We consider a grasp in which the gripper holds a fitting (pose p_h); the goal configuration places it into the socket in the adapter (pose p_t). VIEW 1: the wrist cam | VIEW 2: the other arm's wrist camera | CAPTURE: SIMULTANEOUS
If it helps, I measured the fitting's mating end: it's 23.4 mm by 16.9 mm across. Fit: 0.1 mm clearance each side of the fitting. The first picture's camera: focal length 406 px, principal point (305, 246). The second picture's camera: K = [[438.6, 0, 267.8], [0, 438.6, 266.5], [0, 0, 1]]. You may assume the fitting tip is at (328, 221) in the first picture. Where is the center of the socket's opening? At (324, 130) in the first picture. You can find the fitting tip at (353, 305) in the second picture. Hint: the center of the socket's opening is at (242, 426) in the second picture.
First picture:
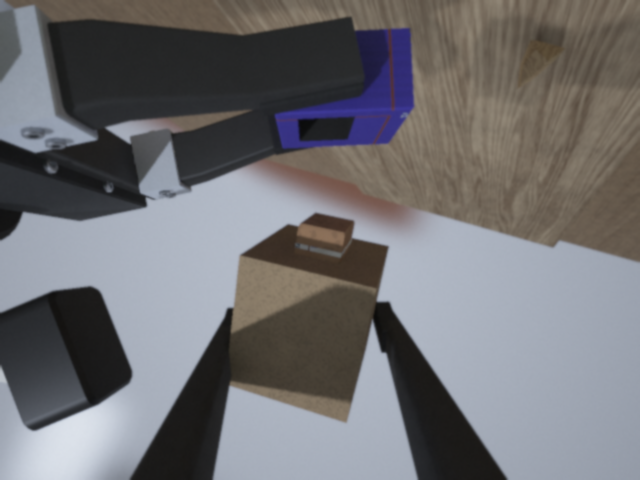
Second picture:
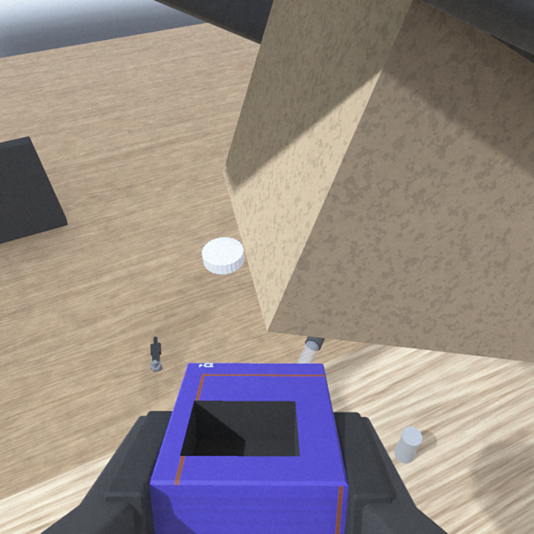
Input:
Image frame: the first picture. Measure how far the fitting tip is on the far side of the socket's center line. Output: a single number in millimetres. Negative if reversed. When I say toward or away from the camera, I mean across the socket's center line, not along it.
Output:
+22.1
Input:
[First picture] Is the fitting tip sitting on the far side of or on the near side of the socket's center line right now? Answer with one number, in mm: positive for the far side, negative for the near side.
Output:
+22.1
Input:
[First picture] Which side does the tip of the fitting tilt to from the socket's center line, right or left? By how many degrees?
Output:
12 degrees right
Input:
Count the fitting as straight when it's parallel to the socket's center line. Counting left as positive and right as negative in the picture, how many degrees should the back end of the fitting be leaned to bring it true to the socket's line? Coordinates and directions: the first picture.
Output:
-12°
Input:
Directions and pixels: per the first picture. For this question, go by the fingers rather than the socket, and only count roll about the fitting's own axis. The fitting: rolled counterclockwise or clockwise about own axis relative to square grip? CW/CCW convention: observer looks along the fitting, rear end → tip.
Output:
counterclockwise
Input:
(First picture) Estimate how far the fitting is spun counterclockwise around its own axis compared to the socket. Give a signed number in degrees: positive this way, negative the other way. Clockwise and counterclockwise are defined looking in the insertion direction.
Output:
+14
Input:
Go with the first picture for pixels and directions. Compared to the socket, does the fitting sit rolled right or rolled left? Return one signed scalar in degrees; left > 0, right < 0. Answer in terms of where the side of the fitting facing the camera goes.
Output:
+14
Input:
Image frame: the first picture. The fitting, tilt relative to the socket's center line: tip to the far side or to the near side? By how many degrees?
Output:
18 degrees to the near side
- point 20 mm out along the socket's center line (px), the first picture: (327, 191)
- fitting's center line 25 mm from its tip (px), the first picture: (318, 282)
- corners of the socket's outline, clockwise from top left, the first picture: (297, 118), (355, 116), (347, 139), (299, 141)
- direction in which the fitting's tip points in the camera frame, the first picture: [0.15, -0.94, -0.30]
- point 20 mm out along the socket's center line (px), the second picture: (240, 344)
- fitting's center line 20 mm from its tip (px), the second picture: (402, 217)
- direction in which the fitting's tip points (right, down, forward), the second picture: [-0.32, 0.80, 0.50]
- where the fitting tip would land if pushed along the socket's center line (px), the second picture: (344, 423)
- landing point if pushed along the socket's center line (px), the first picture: (325, 148)
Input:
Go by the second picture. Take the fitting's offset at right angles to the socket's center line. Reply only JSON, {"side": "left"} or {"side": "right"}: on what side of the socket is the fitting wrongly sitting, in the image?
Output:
{"side": "right"}
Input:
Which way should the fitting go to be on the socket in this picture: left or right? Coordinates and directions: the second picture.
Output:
left
